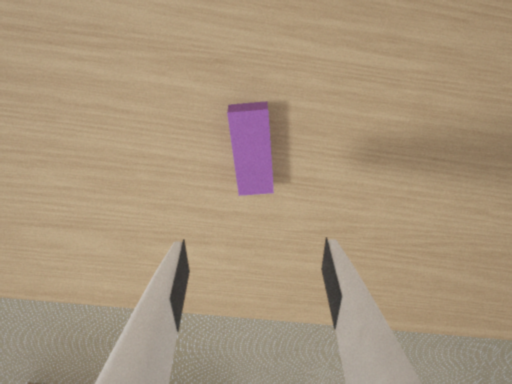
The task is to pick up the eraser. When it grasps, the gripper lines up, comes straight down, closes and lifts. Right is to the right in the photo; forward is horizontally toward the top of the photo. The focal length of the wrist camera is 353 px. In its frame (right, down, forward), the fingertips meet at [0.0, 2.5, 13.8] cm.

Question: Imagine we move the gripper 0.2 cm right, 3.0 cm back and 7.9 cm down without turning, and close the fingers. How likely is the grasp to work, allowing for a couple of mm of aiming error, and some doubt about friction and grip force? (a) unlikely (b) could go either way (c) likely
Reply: b

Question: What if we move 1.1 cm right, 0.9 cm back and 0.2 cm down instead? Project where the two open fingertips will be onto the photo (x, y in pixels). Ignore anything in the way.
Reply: [218, 268] and [347, 266]

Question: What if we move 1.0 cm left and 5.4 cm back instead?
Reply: [179, 336] and [290, 334]

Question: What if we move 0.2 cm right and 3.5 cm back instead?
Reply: [201, 311] and [319, 309]

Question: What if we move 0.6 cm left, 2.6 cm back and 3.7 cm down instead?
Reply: [192, 241] and [294, 239]

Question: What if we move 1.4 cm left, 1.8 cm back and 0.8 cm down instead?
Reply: [163, 272] and [284, 270]

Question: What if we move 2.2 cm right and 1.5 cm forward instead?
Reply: [242, 226] and [386, 224]

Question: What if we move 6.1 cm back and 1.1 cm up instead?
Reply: [198, 368] and [312, 366]

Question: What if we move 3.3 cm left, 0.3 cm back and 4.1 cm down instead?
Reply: [132, 199] and [240, 197]
